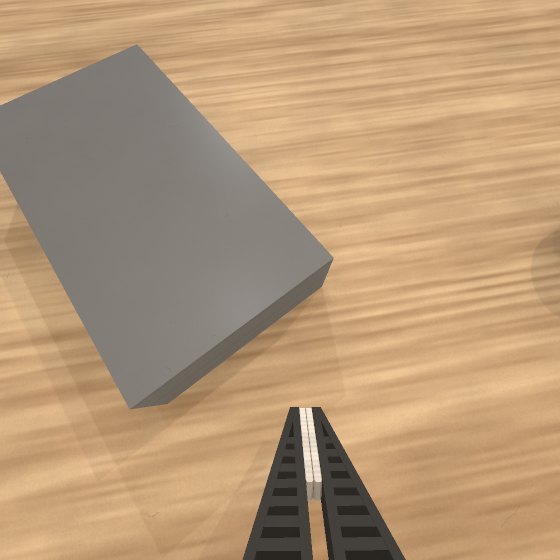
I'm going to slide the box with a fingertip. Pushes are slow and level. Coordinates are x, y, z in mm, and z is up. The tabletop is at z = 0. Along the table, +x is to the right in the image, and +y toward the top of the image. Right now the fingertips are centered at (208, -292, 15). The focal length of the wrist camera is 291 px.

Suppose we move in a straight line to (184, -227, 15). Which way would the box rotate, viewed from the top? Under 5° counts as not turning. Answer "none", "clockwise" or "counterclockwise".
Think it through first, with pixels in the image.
The push goes from (305, 415) to (252, 266).
In the image, it goes mostly up.
The center of mass is at (150, 204).
The push's line passes right of the center of mass.
Pushing up, right of the center of mass, turns it counterclockwise.
Answer: counterclockwise

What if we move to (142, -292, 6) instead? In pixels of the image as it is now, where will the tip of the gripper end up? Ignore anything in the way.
(152, 413)
